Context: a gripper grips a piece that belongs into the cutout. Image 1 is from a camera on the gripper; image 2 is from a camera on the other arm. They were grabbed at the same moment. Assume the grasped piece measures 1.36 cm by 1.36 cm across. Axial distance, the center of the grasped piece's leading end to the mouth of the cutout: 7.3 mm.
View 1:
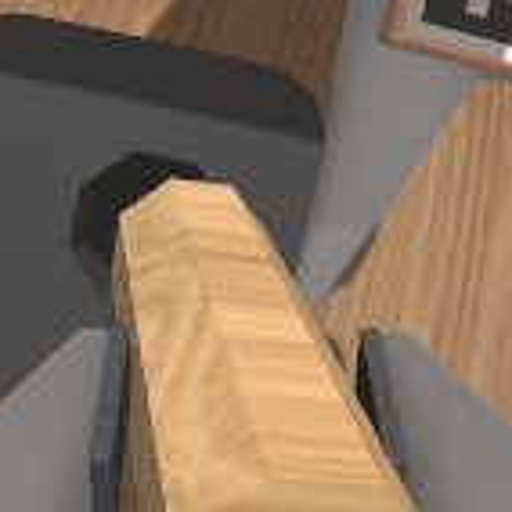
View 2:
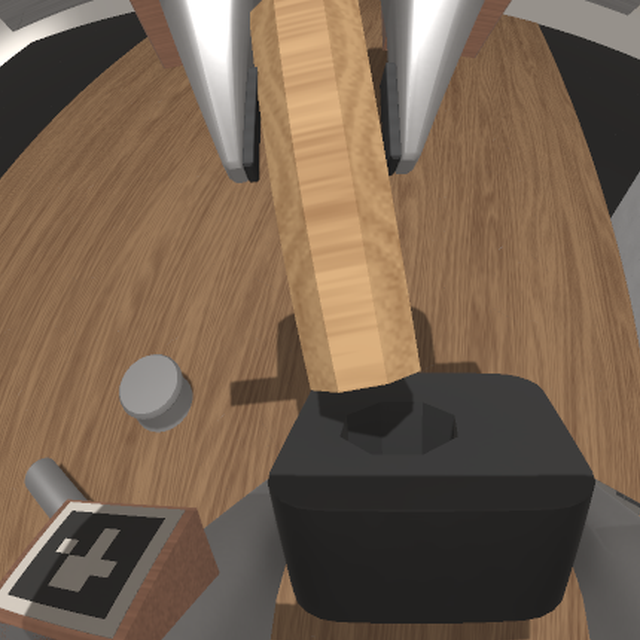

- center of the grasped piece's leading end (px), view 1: (189, 253)
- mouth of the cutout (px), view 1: (149, 232)
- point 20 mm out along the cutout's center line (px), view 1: (136, 271)
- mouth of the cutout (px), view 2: (399, 425)
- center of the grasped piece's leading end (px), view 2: (366, 375)
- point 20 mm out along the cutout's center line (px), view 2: (397, 274)
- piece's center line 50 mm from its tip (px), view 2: (306, 17)
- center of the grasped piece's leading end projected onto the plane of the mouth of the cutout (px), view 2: (368, 425)
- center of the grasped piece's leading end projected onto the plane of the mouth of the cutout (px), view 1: (190, 240)
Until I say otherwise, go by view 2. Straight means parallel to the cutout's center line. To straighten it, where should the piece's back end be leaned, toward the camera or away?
It should be leaned toward the camera.
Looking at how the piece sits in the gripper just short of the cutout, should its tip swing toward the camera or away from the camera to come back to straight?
Its tip should swing 8.3° away from the camera.
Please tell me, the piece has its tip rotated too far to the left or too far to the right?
Too far to the right.
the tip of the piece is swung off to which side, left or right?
right
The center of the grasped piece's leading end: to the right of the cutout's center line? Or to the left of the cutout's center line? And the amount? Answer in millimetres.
left, 4 mm
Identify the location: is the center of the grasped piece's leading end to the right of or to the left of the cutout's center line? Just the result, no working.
left
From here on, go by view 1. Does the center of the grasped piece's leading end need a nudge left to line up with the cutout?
yes
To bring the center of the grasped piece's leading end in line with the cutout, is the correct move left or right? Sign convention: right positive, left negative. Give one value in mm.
-4
